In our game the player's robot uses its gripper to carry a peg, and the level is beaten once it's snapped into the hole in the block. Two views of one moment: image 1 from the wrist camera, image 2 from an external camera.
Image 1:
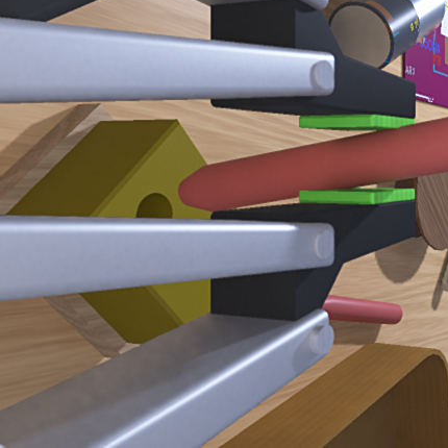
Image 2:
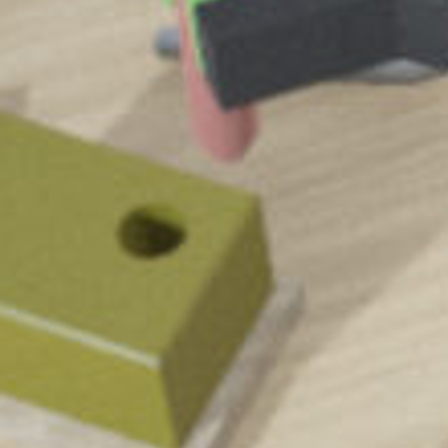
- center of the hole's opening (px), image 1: x=154, y=215
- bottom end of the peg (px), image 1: x=188, y=192
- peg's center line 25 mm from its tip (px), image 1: x=279, y=175
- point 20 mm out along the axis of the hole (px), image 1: x=217, y=217
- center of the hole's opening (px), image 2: x=152, y=231
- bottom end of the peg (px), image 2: x=227, y=145
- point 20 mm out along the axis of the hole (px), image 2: x=136, y=158
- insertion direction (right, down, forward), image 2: [-0.04, 0.63, 0.78]
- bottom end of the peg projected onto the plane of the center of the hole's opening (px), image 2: x=242, y=232
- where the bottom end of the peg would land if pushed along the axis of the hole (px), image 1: x=110, y=190
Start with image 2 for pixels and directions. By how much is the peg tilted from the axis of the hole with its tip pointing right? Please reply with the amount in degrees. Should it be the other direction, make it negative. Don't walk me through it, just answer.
-2
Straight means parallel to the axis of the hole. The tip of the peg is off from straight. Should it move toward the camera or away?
toward
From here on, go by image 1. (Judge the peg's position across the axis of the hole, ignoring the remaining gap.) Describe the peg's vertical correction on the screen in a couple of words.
Move it down
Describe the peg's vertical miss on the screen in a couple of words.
Too far up
